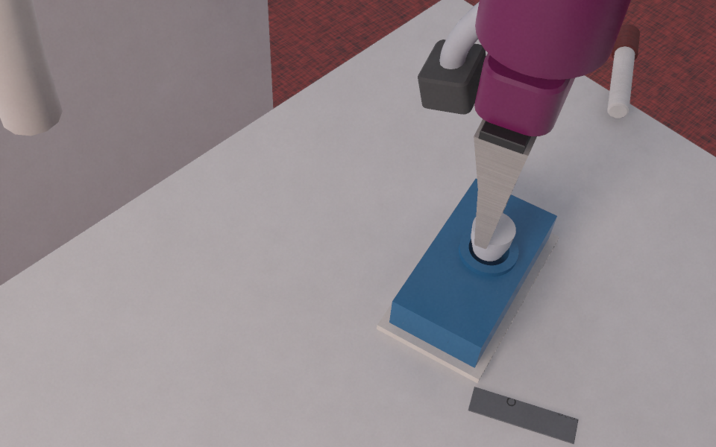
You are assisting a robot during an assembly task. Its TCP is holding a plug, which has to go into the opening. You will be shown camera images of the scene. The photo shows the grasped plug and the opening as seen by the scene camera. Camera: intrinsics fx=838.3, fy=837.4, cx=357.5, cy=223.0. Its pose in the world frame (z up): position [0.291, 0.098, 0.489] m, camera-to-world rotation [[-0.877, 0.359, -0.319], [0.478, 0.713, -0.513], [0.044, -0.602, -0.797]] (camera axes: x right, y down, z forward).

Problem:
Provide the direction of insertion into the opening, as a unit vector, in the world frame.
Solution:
[0.00, 0.00, -1.00]
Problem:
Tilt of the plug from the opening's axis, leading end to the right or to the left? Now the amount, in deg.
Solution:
0 deg
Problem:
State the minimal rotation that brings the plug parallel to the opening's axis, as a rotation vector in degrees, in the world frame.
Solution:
[0, 0, 0]
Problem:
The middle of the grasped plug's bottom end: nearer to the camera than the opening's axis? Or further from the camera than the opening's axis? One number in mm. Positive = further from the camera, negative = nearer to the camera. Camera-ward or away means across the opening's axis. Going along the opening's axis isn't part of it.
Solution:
-1
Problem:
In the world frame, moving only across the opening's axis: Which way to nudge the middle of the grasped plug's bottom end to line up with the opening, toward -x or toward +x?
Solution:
-x
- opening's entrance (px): [489, 248]
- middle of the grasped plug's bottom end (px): [488, 248]
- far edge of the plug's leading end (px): [491, 236]
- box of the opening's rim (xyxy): [468, 232, 509, 265]
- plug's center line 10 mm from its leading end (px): [490, 239]
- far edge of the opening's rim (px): [493, 233]
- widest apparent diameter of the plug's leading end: 31 px
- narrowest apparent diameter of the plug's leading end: 25 px
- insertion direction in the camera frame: [-0.04, 0.60, 0.80]
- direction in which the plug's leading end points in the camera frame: [-0.04, 0.60, 0.80]
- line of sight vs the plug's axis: 37 deg
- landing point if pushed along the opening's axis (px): [487, 249]
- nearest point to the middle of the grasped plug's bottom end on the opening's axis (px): [489, 247]
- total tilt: 0 deg
